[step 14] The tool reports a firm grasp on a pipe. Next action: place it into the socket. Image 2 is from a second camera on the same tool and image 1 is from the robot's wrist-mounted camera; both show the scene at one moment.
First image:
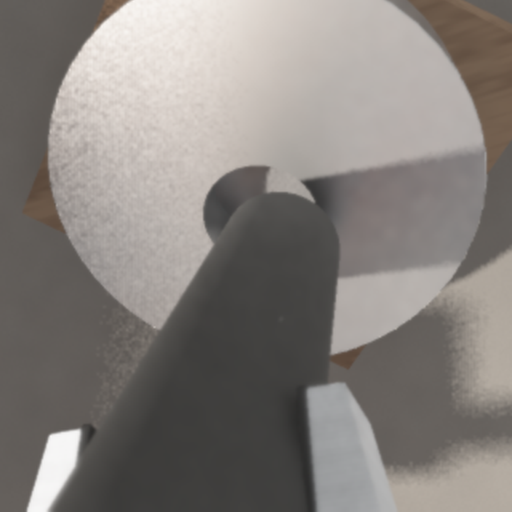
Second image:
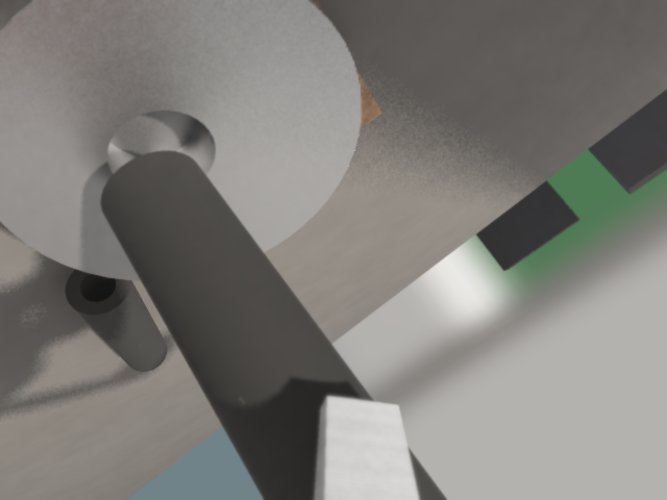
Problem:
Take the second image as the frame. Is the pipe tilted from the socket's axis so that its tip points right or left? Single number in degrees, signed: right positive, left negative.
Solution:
-12

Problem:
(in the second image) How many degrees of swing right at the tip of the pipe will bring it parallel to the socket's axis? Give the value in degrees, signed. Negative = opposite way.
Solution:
12

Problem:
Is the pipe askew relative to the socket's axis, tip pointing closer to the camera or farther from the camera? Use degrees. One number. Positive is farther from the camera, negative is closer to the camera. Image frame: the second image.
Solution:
-4

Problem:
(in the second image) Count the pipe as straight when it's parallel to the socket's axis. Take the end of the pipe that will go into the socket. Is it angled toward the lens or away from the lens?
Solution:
Toward the lens

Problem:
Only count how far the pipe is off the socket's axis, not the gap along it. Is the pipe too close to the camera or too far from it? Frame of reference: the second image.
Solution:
Too far

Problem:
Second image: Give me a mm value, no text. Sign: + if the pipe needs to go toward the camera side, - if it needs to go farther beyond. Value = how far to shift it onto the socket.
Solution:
4

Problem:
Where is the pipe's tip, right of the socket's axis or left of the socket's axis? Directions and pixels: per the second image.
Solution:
Left

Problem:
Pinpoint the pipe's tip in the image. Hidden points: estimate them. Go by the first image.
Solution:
(280, 248)

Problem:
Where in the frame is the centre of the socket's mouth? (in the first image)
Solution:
(259, 217)

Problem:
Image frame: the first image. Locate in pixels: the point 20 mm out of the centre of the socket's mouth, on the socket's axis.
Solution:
(251, 262)

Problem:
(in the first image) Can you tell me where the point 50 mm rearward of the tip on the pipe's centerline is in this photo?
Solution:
(247, 346)

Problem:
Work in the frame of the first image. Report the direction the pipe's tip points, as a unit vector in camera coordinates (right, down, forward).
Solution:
[0.21, -0.16, 0.96]

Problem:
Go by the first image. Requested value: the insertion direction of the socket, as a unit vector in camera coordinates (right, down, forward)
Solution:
[0.16, -0.37, 0.91]

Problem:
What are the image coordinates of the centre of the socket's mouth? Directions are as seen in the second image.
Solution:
(164, 156)

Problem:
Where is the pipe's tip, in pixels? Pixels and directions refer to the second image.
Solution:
(154, 192)

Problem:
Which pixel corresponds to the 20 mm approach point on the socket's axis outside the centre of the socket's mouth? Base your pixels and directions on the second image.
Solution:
(180, 205)

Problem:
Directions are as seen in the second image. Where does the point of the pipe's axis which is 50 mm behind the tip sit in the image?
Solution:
(250, 339)

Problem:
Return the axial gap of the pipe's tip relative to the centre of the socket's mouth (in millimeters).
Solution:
9 mm

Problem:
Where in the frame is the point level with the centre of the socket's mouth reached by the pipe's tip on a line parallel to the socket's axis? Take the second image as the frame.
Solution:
(148, 170)

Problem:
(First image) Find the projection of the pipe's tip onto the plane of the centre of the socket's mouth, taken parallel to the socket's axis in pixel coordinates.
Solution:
(283, 228)
